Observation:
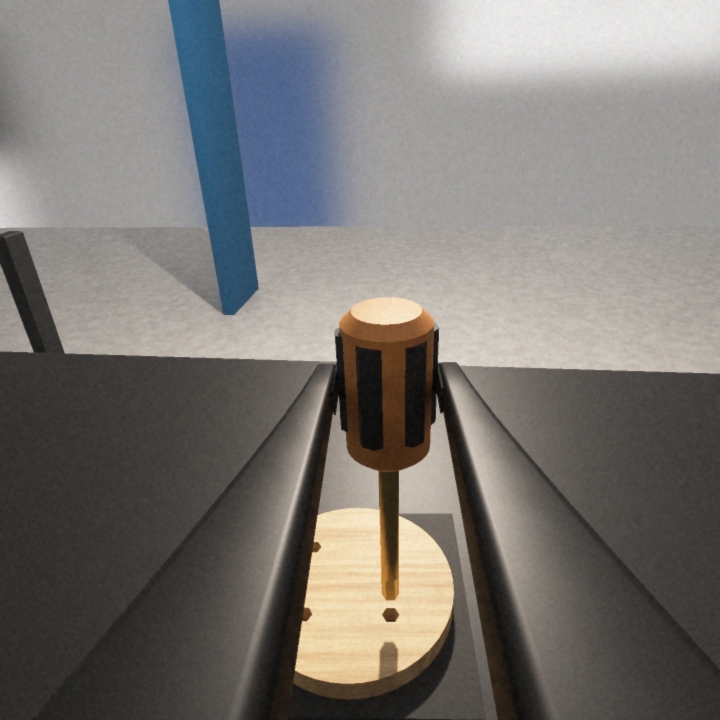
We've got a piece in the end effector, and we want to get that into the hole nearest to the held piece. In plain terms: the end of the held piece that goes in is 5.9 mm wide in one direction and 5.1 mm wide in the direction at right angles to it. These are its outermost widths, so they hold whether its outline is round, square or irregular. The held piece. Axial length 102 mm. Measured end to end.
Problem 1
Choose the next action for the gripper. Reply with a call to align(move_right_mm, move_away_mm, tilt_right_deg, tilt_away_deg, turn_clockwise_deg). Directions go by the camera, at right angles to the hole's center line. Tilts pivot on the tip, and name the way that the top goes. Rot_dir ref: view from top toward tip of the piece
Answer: align(0.0, -0.1, 0, 0, 0)
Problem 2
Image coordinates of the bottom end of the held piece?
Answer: [390, 594]
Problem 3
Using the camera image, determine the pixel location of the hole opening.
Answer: [390, 614]
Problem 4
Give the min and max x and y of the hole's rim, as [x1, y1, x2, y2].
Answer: [382, 607, 399, 622]
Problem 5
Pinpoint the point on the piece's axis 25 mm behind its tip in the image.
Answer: [389, 540]
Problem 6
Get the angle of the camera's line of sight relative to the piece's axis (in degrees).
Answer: 37°
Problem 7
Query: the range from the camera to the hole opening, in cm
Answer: 19.4 cm
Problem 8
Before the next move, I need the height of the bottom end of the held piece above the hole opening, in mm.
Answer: 10.3 mm
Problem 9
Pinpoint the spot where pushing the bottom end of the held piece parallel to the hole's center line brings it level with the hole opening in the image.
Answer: [390, 614]
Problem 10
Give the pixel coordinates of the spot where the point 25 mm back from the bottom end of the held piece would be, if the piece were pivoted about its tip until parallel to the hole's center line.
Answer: [389, 540]
